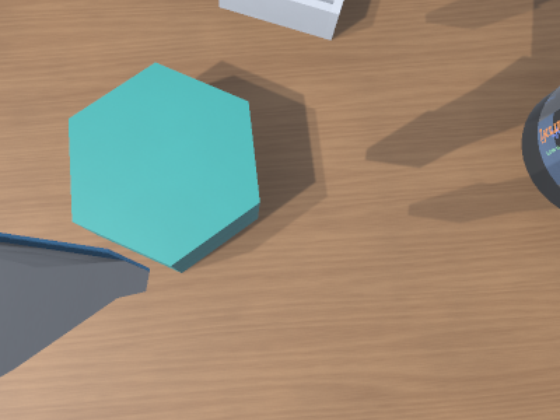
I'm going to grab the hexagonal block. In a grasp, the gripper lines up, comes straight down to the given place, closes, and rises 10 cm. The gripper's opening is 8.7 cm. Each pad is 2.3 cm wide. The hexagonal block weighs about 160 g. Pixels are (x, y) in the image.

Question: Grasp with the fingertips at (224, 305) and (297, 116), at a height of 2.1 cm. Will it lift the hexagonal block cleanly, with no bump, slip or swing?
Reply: No.
